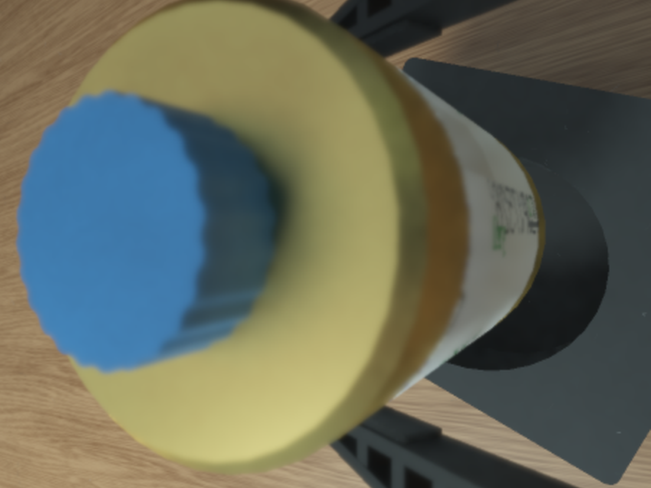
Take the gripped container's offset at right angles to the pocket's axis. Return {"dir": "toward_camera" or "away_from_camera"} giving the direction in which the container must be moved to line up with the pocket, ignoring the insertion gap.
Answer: {"dir": "toward_camera"}

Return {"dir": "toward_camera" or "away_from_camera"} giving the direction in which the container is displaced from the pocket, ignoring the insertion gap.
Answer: {"dir": "away_from_camera"}

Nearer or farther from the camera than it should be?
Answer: farther

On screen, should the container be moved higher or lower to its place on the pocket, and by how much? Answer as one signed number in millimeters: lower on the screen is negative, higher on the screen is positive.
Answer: -8 mm

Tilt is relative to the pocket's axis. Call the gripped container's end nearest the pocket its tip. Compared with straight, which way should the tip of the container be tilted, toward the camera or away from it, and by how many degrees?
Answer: Toward the camera, 4°
